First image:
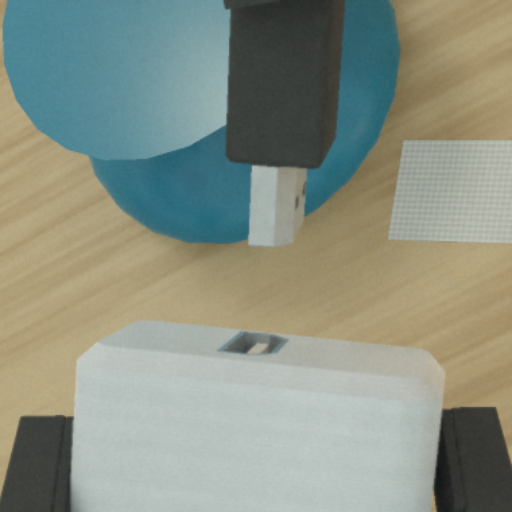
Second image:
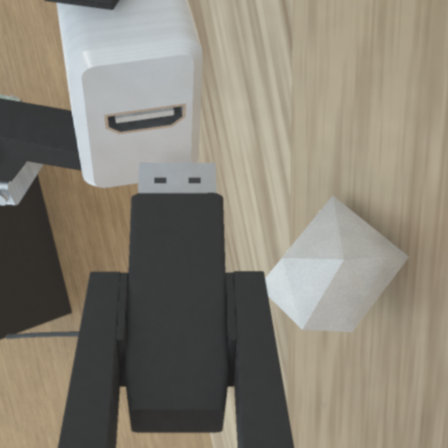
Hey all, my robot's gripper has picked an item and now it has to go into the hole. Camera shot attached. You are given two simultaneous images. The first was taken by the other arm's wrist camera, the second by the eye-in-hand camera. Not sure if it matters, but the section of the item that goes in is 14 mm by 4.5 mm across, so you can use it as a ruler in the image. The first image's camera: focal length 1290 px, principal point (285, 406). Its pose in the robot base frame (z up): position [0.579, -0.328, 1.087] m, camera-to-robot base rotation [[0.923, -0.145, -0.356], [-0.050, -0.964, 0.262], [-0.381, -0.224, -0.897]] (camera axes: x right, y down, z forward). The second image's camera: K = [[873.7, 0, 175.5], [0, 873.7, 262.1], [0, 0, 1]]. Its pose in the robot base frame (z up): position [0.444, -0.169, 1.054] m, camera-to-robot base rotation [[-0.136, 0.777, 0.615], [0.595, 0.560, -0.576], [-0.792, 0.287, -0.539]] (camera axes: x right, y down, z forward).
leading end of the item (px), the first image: (278, 231)
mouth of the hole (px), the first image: (256, 343)
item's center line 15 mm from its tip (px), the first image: (285, 95)
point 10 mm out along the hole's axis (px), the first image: (263, 254)
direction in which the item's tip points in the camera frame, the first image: [-0.05, 0.92, 0.39]
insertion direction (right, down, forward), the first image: [-0.08, 0.97, 0.21]
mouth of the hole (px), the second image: (145, 119)
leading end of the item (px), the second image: (177, 169)
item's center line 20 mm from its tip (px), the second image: (177, 260)
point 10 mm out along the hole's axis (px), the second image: (154, 159)
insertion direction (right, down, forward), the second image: [-0.19, -0.83, 0.53]
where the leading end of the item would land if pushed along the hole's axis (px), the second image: (165, 120)
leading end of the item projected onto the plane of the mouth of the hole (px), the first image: (269, 339)
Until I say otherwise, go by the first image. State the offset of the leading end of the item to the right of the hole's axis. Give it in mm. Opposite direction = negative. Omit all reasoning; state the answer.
+1.5
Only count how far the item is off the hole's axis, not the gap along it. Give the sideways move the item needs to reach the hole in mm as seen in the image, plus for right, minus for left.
-1.5 mm
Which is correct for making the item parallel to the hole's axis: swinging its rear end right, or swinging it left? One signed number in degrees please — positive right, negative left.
+2
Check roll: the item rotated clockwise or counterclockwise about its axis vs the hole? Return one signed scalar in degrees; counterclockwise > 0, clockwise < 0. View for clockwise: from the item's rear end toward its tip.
+1
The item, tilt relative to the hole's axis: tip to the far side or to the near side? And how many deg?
11° to the far side
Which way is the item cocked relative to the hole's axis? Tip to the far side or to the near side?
far side
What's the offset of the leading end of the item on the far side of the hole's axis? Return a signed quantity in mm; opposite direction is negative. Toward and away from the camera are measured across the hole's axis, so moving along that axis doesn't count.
+3.7
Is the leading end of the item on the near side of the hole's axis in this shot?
no
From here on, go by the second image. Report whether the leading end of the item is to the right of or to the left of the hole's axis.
right
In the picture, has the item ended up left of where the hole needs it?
No
